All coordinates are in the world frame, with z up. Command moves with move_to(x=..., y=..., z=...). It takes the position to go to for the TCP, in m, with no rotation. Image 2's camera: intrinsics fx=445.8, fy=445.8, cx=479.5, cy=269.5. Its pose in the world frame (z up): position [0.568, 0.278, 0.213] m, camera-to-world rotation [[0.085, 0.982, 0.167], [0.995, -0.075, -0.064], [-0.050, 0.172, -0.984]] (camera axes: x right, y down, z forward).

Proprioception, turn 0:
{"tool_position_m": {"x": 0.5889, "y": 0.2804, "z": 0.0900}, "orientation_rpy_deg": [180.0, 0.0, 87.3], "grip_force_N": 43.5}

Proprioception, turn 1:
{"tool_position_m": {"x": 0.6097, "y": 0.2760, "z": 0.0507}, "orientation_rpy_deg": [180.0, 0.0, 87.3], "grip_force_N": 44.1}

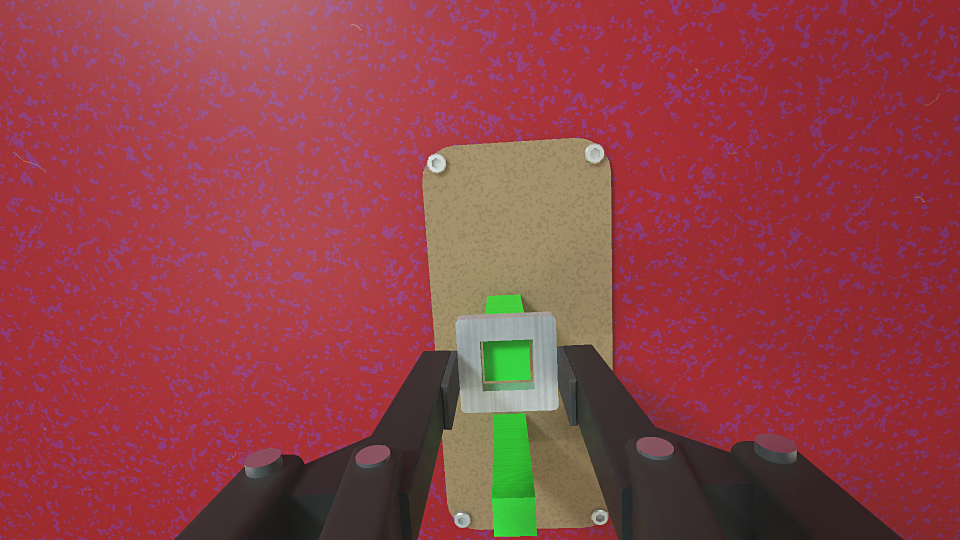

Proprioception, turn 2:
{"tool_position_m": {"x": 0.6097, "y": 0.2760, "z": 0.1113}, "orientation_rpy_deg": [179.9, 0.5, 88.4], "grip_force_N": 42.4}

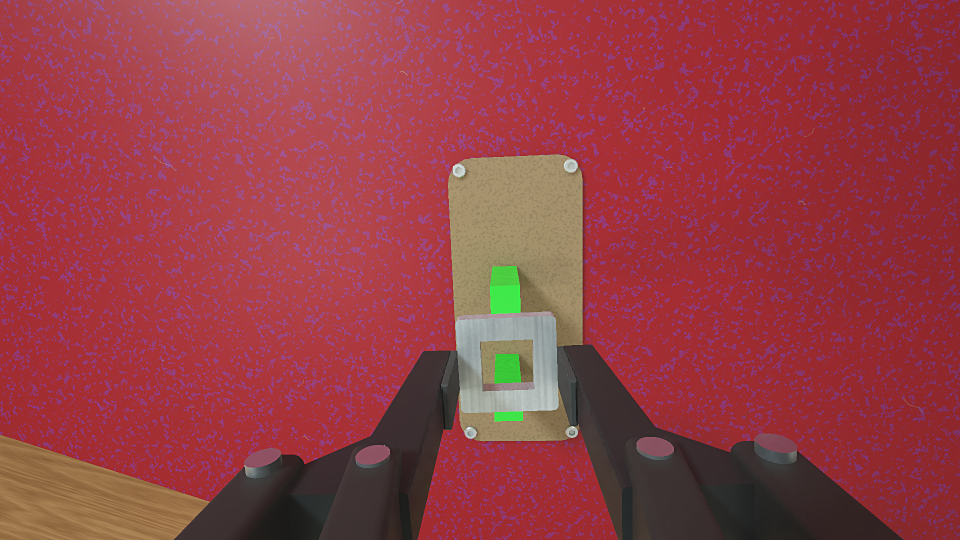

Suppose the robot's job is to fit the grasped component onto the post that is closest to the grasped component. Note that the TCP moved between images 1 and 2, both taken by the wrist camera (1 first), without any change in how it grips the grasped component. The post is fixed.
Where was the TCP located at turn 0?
{"x": 0.5889, "y": 0.2804, "z": 0.0900}

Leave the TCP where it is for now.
move_to(x=0.6097, y=0.2760, z=0.1113)
